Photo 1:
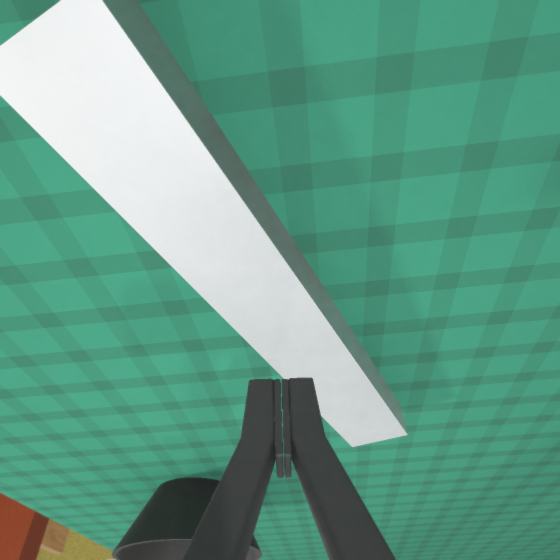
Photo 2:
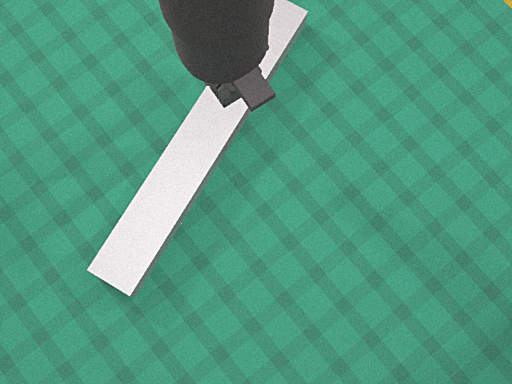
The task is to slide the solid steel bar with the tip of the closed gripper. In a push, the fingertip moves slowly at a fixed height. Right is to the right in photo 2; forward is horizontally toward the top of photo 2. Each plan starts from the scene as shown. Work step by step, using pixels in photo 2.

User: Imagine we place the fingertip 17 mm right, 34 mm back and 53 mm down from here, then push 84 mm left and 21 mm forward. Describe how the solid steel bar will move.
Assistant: Center of mass: (204, 137)
Path: (249, 157) to (146, 132)
Looking along the push, its line passes 7 mm left of the center of mass.
Pushing on the left turns it clockwise.
Answer: It slides, and turns clockwise by about 25° (seen from above).

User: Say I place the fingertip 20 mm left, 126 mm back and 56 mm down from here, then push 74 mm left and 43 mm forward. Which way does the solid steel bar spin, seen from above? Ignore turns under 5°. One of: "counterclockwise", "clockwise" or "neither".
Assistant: Center of mass: (204, 137)
Path: (201, 272) to (108, 217)
Looking along the push, its line passes 93 mm left of the center of mass.
Pushing on the left turns it clockwise.
Answer: clockwise

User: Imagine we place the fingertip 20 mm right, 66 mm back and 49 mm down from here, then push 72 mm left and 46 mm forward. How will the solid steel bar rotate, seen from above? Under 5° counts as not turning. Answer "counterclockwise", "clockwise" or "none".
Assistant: Center of mass: (204, 137)
Path: (253, 195) to (163, 139)
Looking along the push, its line passes 20 mm left of the center of mass.
Pushing on the left turns it clockwise.
Answer: clockwise
